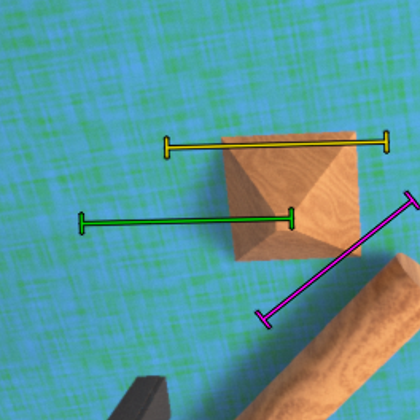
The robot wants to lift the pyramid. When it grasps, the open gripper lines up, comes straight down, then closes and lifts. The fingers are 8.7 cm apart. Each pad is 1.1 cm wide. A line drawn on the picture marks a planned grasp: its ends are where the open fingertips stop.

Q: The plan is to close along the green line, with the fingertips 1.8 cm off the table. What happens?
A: A finger hits the pyramid on the way in.
